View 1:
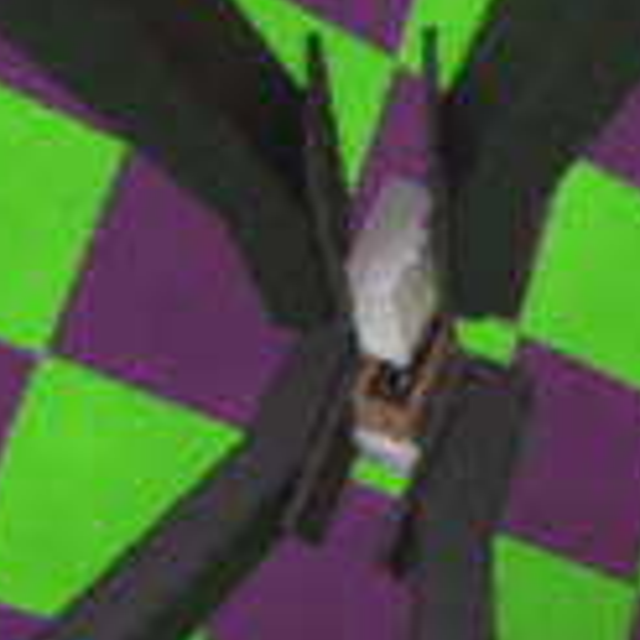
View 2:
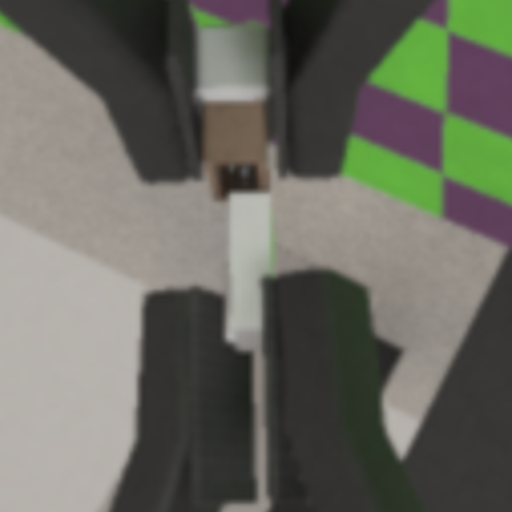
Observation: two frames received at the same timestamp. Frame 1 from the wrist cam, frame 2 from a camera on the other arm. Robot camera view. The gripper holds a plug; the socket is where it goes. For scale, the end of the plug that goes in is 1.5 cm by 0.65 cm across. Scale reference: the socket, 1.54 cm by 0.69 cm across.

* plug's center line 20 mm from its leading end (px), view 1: (391, 247)
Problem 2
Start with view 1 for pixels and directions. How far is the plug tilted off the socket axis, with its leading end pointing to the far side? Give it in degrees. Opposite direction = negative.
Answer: 0
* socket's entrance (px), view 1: (404, 358)
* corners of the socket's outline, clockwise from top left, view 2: (213, 164), (257, 162), (261, 197), (221, 198)
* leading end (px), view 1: (405, 316)
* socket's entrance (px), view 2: (238, 181)
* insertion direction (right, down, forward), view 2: [-0.04, -0.97, 0.25]
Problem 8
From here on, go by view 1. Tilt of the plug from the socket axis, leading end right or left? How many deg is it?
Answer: 0 deg
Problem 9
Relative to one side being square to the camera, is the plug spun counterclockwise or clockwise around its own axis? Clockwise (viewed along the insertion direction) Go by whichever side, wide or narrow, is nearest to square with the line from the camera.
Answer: clockwise
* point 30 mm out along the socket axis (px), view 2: (242, 358)
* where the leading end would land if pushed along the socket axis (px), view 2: (251, 192)
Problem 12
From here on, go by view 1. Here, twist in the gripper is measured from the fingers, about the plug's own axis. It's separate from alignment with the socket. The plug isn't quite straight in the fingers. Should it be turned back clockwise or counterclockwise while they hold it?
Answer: It should be turned back counterclockwise, 24 degrees.
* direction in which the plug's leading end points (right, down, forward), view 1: [0.02, 0.34, 0.94]
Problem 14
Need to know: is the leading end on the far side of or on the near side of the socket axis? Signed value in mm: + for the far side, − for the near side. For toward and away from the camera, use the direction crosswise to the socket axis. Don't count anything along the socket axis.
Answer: +5
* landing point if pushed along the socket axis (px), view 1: (406, 324)
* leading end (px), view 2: (251, 207)
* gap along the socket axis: 3 mm
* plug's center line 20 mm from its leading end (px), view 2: (254, 321)
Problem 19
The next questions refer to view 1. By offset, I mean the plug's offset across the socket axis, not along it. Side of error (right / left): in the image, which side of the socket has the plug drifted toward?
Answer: Right
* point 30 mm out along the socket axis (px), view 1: (383, 256)
